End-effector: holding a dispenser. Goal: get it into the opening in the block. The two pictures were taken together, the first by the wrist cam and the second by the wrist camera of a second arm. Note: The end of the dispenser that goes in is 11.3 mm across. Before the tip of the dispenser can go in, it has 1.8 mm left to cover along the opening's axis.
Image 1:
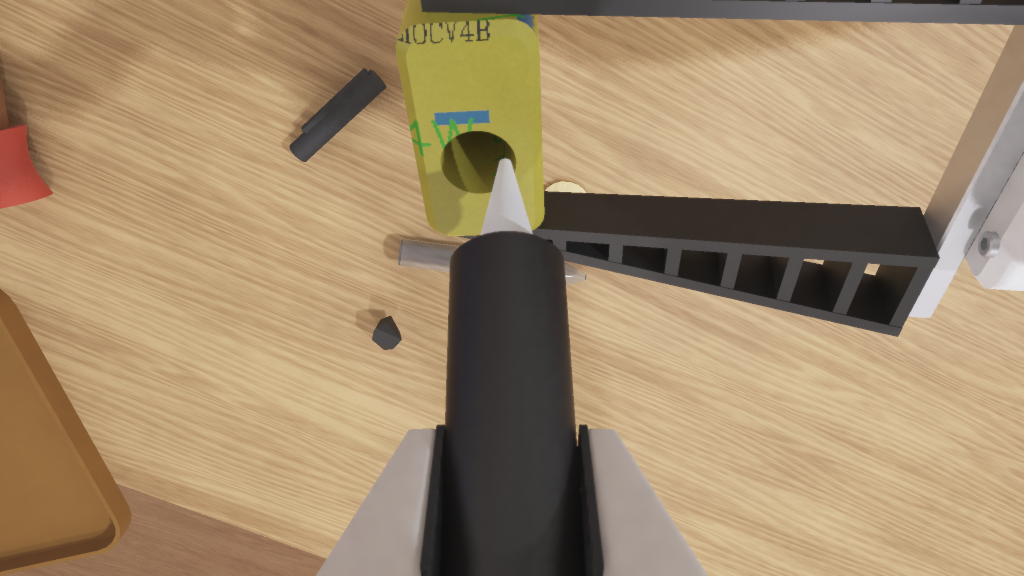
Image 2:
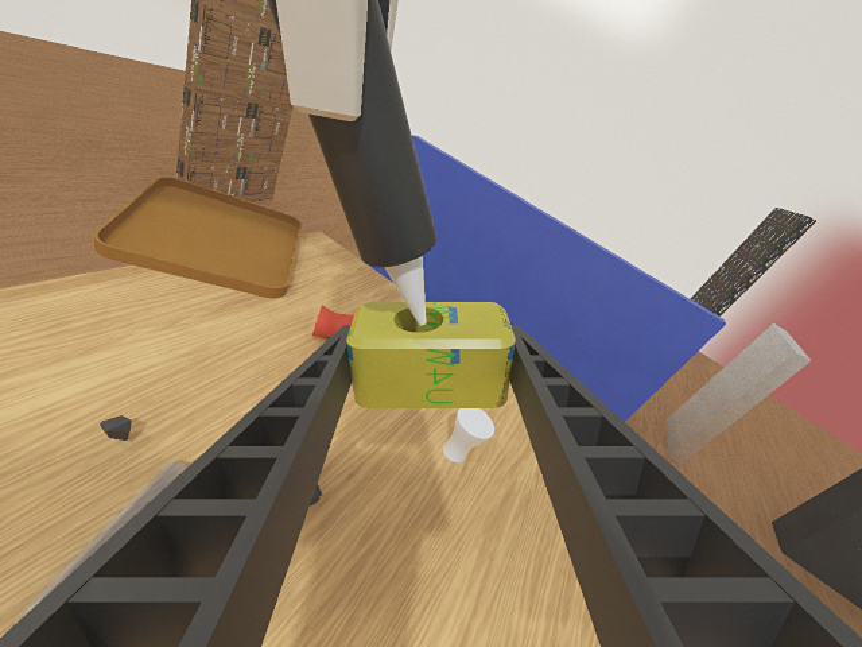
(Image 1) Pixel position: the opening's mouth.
[478, 163]
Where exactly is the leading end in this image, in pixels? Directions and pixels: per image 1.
[505, 162]
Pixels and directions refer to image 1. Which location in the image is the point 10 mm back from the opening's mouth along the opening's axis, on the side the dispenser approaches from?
[476, 195]
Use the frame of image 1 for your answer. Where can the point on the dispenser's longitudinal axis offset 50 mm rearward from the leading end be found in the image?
[510, 413]
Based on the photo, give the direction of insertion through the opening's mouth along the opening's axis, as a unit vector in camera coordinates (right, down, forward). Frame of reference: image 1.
[0.00, -0.71, 0.70]
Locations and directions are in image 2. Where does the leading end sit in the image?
[422, 323]
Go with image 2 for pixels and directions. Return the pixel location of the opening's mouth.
[418, 318]
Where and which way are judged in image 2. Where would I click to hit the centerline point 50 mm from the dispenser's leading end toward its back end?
[363, 132]
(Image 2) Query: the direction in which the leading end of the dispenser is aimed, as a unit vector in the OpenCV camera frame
[0.24, 0.82, 0.51]
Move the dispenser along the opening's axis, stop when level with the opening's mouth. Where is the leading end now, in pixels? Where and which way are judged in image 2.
[422, 328]
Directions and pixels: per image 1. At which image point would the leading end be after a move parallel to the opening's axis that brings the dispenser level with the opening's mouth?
[505, 157]
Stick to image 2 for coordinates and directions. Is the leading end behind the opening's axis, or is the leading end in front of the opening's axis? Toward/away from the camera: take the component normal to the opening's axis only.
in front
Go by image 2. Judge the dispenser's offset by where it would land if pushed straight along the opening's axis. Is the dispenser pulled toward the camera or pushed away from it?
pulled
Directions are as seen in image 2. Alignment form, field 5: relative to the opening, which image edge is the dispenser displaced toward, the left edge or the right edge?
Right edge
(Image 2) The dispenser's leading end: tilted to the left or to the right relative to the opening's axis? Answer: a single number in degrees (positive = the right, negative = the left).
14.0
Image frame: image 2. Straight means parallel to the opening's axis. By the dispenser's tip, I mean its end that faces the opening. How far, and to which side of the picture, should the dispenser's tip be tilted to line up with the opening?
14.0° to the left
